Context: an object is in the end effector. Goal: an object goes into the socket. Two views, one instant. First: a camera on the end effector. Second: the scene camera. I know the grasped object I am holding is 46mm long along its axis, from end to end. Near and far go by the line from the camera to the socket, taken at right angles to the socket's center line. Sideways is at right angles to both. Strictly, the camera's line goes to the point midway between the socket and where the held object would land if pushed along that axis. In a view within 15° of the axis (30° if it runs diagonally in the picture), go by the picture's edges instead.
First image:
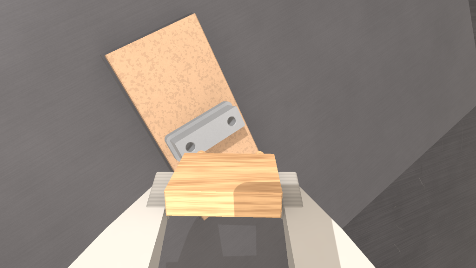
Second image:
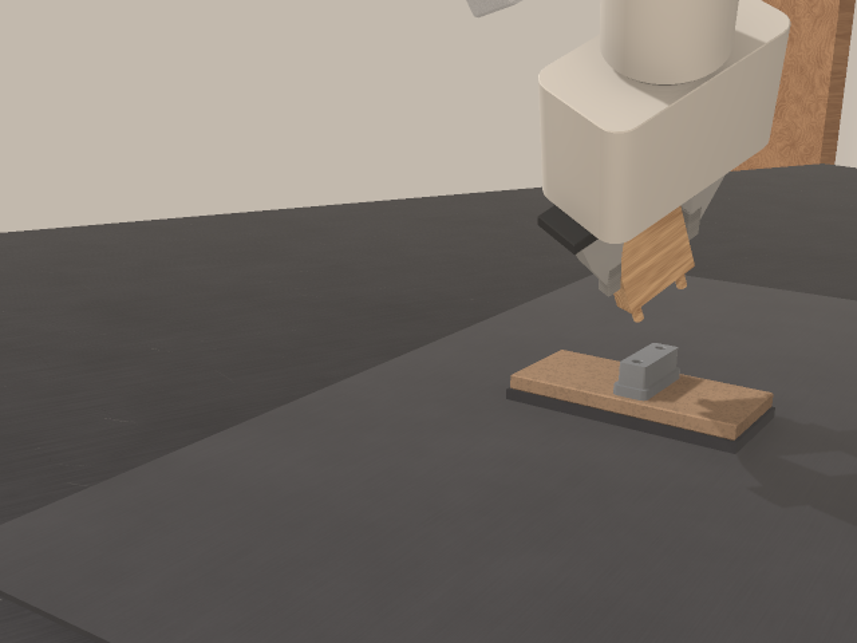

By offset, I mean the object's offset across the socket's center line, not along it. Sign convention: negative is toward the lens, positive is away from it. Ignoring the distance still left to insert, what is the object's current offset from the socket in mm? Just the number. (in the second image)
-5.3

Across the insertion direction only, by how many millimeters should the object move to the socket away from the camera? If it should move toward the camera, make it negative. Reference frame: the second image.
+5.3 mm

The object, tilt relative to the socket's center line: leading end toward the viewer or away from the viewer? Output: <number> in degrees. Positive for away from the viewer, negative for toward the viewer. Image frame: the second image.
26

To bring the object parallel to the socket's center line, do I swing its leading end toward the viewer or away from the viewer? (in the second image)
toward

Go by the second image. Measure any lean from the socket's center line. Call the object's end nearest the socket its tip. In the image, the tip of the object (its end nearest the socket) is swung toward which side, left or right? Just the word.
right

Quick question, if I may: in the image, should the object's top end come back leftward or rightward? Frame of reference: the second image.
It should come back 15° rightward.

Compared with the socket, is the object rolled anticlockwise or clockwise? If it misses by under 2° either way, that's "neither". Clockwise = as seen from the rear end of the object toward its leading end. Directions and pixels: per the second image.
clockwise

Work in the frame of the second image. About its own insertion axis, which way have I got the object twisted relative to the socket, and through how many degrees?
Clockwise, through 25 degrees.

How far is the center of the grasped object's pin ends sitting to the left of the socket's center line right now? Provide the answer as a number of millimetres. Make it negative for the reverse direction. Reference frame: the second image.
-3.1
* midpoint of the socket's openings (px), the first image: [211, 133]
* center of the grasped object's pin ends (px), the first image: [230, 155]
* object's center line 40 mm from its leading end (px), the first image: [224, 196]
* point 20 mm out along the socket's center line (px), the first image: [226, 140]
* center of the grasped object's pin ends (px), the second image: [660, 303]
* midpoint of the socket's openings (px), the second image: [649, 354]
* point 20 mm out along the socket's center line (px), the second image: [653, 314]
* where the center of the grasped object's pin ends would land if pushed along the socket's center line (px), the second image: [655, 358]
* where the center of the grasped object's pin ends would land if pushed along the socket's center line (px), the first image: [209, 144]

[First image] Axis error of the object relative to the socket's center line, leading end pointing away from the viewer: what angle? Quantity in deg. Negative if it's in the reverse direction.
22

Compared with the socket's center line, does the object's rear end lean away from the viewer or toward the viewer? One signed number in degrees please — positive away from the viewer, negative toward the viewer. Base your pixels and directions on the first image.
-22
